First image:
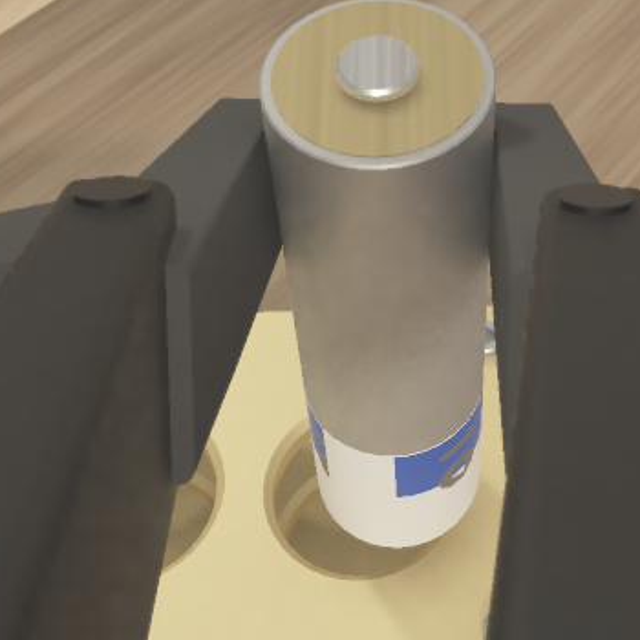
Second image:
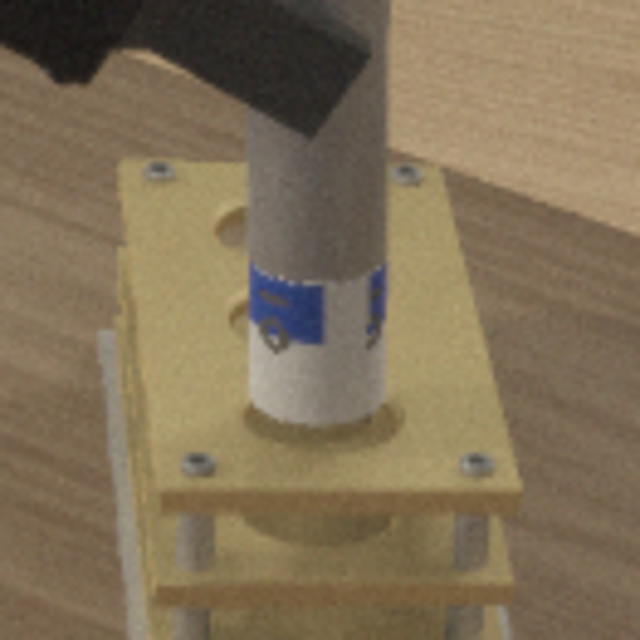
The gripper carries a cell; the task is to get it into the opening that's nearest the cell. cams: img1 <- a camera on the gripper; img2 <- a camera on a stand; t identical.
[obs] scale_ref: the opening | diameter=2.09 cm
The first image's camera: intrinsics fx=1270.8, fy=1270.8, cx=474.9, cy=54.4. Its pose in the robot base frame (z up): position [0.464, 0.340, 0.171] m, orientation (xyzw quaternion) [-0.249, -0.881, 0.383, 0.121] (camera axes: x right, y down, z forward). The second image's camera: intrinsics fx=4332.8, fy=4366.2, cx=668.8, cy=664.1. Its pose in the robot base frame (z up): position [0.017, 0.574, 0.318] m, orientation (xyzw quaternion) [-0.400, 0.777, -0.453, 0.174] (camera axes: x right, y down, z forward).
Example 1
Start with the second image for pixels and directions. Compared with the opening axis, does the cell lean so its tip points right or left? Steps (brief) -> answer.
Tip at (317, 394)
30 mm back along its center line: (317, 189)
If it were straight, that would be at (329, 190)
The difference has a component of 11.4 px left
At about 7.72 px/mm, that's 11.4 / 7.72 = 1.5 mm
Its upper end leans asin(1.5 / 30) = 3° that way, so its tip points right
Answer: right
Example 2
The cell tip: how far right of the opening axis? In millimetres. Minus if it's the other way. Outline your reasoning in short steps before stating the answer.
Tip at (317, 394), opening at (321, 412)
Gap along the axis ≈ 5.1 mm
Pushed straight in, it lands at (316, 428)
Its miss has a component of 4.8 px left
Scale that way ≈ 7.45 px/mm
Offset = 4.8 / 7.45 = 0.6 mm
Answer: -0.6
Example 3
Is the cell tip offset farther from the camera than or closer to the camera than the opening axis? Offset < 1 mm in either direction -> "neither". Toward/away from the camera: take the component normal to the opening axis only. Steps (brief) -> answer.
The second image: tip at (317, 394), opening at (321, 412)
The first image: tip at (399, 469), opening at (362, 484)
Let g be the gap along the axis, d the offset away from the second image's camera, and s the offset to the right in the second image
s ≈ -0.6 mm
In the second image it looks 2.3 mm out along the axis: 0.88 g + 0.48 d = 2.3
In the first image it looks 4.3 mm across the axis (right is positive): -0.98 d + 0.2 s = 4.3
Solving: g = 5.1 mm, d = -4.5 mm
Answer: closer
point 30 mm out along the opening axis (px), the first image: (351, 333)
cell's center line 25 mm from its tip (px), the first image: (392, 351)
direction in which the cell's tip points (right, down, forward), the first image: [-0.02, 0.70, 0.71]
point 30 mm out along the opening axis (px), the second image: (332, 210)
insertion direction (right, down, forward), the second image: [-0.09, 0.84, 0.53]
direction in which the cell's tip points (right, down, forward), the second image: [-0.04, 0.85, 0.53]
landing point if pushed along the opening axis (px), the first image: (400, 492)
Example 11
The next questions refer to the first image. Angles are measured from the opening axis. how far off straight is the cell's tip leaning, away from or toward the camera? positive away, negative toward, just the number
+3°
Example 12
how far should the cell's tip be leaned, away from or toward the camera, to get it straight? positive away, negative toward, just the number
-3°
